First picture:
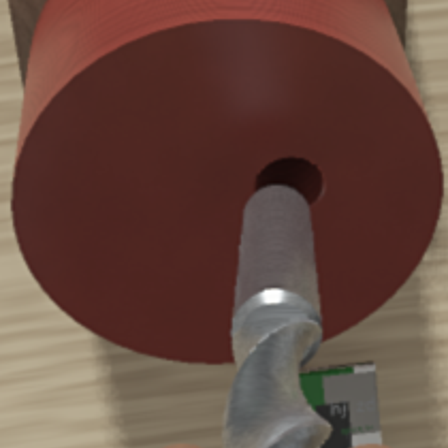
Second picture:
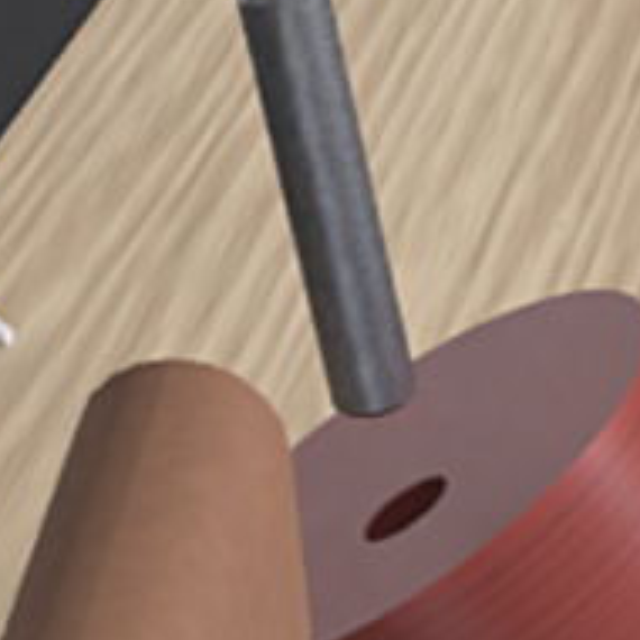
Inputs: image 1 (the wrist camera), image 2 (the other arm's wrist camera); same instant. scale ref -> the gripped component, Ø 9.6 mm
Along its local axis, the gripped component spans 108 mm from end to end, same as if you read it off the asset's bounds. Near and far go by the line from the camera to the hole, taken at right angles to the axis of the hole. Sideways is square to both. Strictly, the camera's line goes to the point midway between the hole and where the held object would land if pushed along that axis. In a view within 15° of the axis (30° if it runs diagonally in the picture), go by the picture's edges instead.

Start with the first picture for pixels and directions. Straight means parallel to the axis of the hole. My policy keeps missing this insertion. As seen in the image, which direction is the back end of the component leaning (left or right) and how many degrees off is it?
Left, 2 degrees

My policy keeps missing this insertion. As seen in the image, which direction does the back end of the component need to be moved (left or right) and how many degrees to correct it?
Right, 2 degrees

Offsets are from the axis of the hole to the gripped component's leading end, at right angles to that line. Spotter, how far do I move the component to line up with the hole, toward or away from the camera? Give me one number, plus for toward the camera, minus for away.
-4 mm

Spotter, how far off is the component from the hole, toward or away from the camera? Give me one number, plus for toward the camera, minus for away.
+4 mm

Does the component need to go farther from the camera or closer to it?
Farther from the camera, by 4 mm.

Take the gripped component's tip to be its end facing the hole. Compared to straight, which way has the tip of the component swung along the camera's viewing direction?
Away from the camera

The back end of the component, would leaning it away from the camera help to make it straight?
Yes

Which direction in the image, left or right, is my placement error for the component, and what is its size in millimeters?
Left, 3 mm

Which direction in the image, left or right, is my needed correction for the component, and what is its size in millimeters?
Right, 3 mm

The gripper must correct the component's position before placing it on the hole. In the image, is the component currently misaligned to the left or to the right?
To the left
